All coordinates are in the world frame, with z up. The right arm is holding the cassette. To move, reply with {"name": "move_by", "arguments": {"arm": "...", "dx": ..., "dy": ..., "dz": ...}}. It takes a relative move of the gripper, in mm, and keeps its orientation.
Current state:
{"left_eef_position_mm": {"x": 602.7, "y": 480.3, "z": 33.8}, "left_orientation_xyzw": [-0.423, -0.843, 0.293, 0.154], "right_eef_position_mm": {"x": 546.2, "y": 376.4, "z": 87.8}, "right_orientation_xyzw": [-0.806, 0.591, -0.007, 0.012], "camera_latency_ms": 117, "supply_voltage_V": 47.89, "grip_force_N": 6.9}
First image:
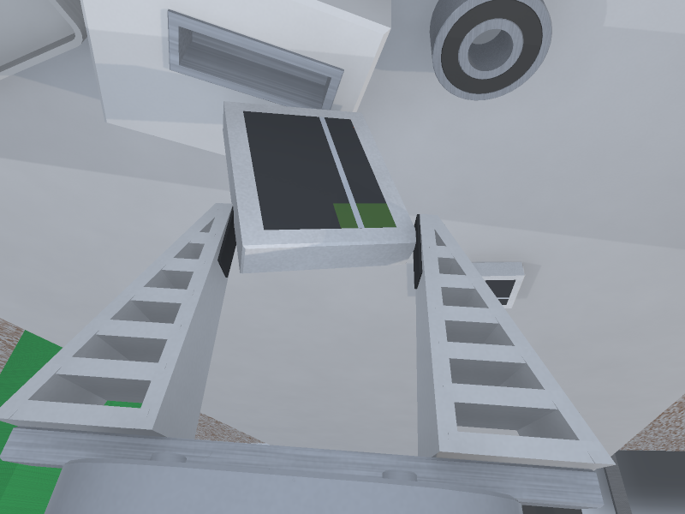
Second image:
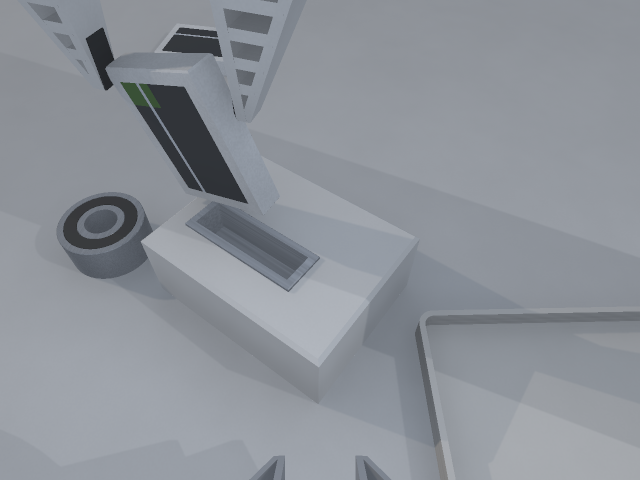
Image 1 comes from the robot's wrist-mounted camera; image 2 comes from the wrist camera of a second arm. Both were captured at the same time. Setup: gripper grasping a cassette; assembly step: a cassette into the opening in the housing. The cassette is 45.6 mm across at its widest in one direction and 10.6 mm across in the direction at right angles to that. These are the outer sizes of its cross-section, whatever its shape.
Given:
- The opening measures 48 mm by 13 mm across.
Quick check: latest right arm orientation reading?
[-0.806, 0.591, -0.007, 0.012]

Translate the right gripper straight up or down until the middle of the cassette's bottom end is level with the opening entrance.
{"name": "move_by", "arguments": {"arm": "right", "dx": 0.0, "dy": 0.0, "dz": -8.8}}
